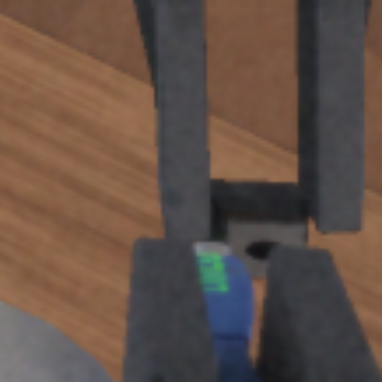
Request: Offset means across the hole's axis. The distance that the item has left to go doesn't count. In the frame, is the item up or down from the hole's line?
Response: It's up from the line in the frame.
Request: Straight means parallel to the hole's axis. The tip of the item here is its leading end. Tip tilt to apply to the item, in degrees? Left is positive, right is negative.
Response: +3°
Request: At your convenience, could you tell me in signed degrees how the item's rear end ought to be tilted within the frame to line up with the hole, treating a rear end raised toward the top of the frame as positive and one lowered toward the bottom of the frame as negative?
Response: +5°
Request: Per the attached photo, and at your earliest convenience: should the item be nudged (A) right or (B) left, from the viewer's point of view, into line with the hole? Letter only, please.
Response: A
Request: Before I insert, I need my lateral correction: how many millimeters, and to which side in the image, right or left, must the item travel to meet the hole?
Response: 7.4 mm, right
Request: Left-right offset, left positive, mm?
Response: 7.4 mm
